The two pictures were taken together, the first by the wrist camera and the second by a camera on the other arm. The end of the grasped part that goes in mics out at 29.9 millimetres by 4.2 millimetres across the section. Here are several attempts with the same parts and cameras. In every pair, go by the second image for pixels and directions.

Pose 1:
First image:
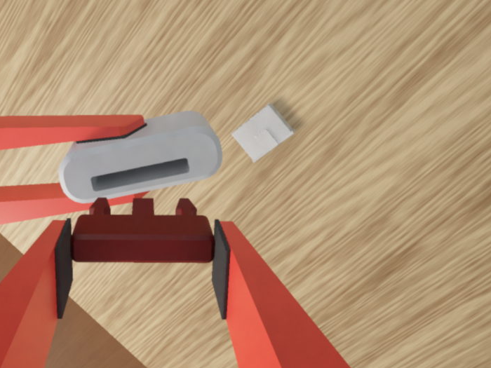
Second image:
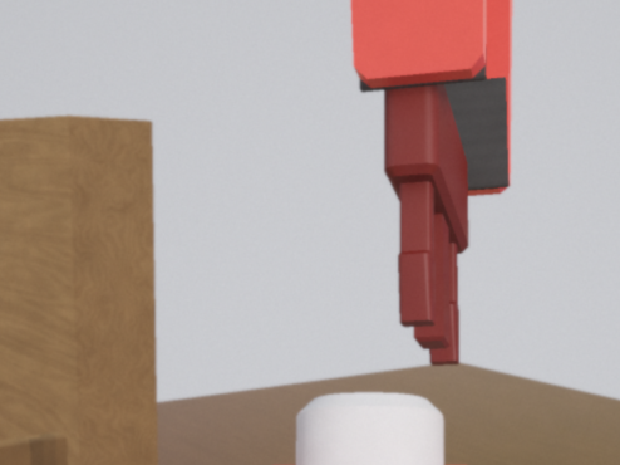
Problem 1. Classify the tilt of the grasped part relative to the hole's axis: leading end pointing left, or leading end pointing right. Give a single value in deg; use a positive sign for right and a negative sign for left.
0.0
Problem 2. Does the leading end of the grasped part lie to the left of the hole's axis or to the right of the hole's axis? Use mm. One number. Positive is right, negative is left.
6.0
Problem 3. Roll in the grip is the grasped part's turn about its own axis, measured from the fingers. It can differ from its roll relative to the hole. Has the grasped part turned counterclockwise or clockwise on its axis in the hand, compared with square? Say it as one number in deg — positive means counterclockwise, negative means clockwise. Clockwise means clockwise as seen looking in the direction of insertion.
0.0
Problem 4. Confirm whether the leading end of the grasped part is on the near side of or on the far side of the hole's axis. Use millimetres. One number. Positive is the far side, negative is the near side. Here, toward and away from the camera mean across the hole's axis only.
0.0
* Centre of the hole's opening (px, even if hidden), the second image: (388, 424)
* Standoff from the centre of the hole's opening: 11.0 mm

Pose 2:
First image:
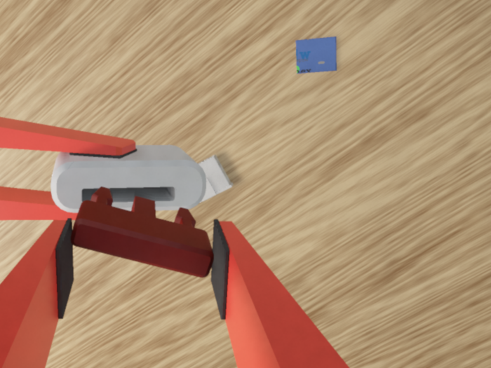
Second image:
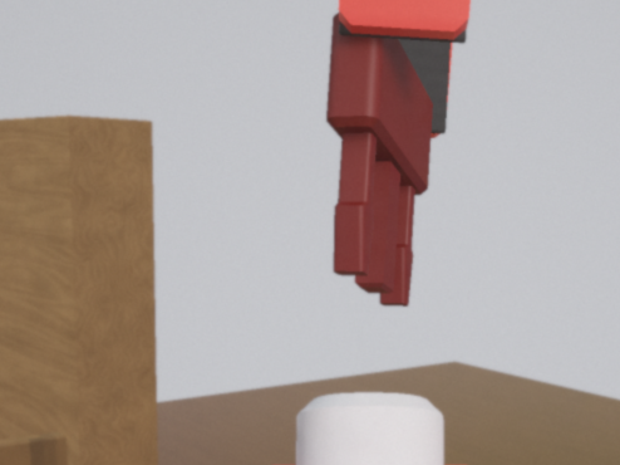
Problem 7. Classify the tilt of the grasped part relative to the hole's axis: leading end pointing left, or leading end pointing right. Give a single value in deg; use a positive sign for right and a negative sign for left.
-3.3
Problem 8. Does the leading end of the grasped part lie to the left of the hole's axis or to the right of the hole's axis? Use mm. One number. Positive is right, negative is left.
-2.0
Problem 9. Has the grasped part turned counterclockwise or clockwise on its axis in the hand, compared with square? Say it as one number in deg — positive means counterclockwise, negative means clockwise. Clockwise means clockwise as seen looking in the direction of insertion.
-14.9
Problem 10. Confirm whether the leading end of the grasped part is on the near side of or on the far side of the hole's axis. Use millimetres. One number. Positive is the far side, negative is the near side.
2.5
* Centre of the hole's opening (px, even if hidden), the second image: (388, 424)
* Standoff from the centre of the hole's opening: 19.6 mm

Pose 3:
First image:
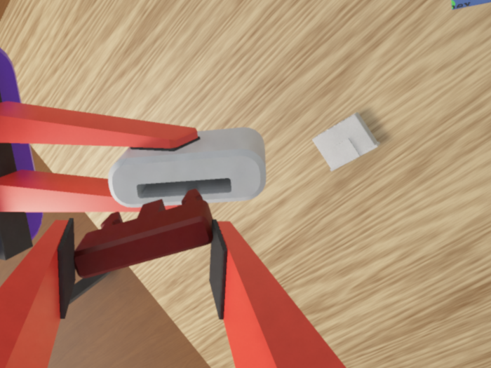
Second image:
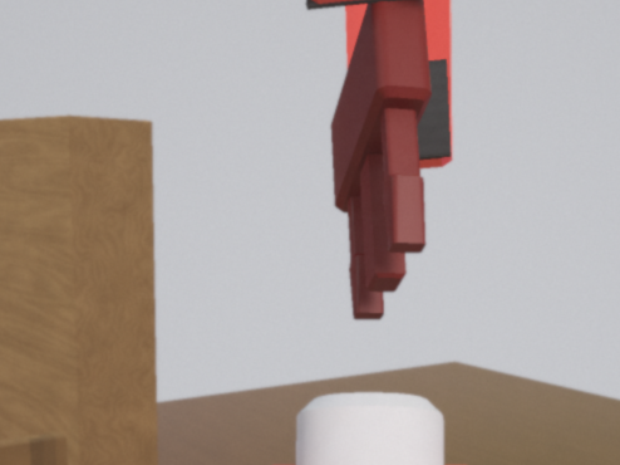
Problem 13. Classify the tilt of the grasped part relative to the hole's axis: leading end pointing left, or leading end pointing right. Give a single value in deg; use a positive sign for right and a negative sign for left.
3.4
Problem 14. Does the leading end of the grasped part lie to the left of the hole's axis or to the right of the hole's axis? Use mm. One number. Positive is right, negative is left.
-0.3
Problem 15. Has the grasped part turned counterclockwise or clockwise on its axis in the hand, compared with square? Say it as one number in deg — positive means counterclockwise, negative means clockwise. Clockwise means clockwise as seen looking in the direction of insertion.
19.3
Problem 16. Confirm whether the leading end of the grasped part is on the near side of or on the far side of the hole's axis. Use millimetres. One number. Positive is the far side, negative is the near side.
-6.1
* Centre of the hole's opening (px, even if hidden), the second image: (388, 424)
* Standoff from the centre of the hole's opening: 17.8 mm

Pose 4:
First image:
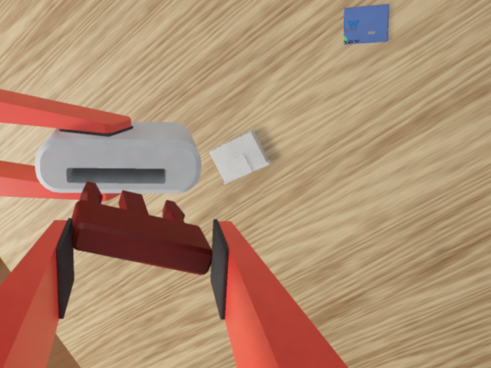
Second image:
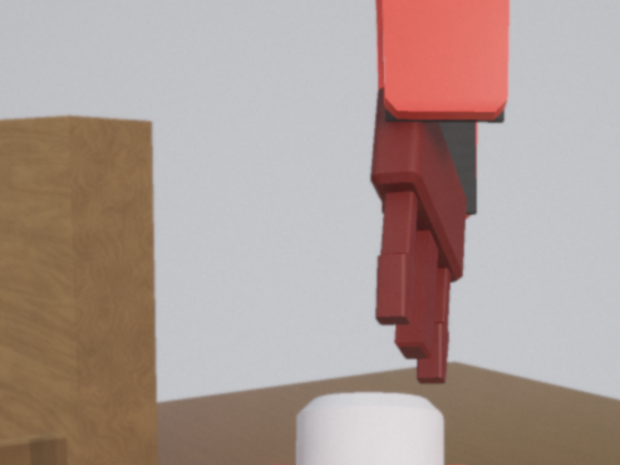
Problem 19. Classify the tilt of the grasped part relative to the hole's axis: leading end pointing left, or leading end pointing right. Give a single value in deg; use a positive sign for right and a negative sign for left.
-3.8
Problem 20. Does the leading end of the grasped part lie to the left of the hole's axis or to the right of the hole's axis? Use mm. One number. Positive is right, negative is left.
3.5
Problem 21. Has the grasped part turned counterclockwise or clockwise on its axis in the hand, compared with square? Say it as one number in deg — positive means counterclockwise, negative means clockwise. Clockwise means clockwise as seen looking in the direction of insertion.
-16.2
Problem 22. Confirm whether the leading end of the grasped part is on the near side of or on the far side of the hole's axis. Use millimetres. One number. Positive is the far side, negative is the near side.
4.6
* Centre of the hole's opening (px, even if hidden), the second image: (388, 424)
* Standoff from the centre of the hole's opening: 10.9 mm

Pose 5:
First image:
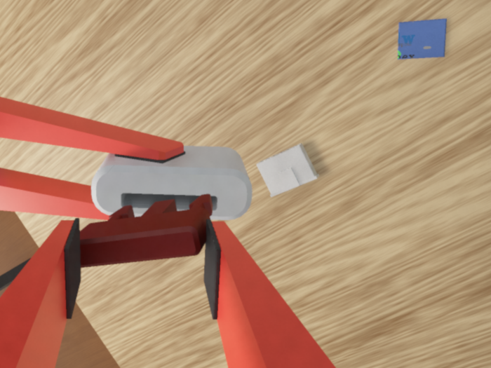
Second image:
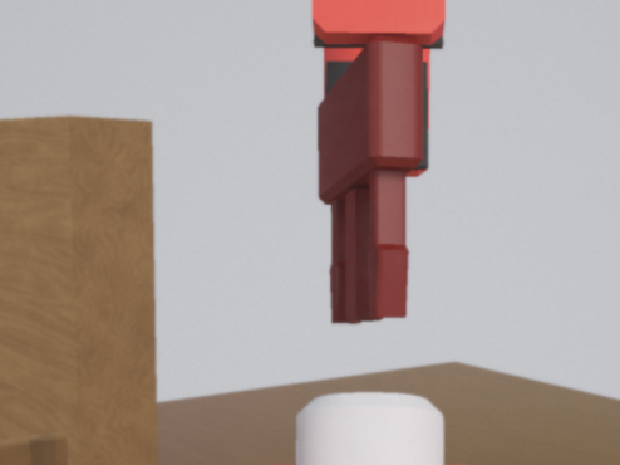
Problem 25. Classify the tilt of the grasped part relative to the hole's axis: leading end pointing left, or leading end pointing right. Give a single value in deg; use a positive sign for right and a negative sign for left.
0.4
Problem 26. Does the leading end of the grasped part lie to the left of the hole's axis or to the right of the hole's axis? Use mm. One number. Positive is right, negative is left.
-3.2
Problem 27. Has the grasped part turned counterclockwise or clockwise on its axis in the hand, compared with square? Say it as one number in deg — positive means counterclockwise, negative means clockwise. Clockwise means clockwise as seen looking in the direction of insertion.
14.0
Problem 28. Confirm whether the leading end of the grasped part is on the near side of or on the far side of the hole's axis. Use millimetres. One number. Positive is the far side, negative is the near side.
-0.1
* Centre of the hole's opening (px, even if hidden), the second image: (388, 424)
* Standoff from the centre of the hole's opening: 14.4 mm

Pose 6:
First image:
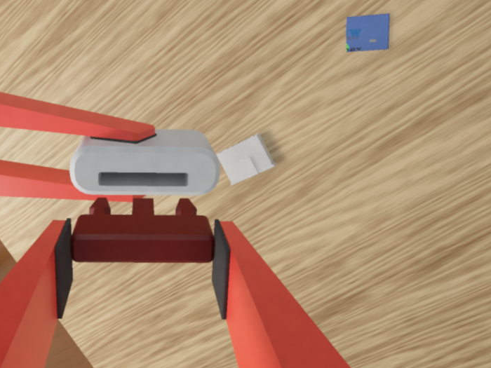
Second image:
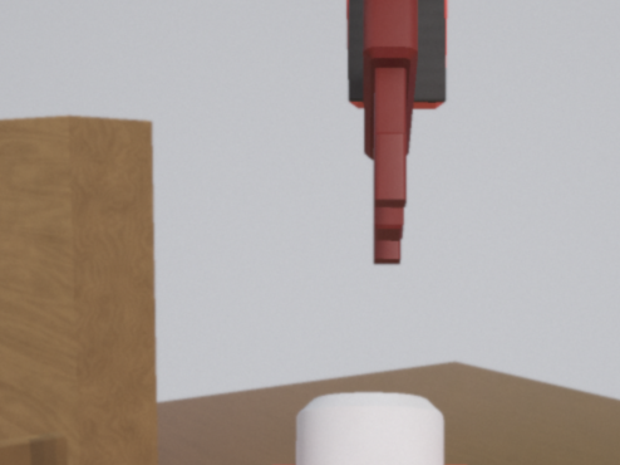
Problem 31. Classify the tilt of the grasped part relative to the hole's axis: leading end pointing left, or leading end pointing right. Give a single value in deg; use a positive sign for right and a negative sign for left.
0.0
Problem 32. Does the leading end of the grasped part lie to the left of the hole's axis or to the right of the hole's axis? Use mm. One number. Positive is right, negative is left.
0.0
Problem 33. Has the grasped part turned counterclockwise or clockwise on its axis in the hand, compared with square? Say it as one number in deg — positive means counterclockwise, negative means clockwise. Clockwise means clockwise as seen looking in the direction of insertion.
0.0
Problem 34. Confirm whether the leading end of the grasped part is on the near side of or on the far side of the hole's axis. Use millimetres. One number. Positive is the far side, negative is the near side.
0.0
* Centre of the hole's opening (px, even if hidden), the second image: (388, 424)
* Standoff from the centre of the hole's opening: 27.0 mm
